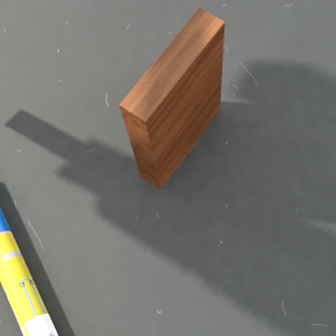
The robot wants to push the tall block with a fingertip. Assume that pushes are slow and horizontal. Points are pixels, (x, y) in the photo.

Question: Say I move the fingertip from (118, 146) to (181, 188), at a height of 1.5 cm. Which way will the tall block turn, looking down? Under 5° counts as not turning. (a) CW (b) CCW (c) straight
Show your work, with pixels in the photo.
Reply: In the photo, it goes mostly right.
The center of mass is at (177, 108). Projected to the push's height, it's at (180, 134).
The push's line passes below the center of mass.
Pushing right, below the center of mass, turns it counterclockwise.
Answer: b
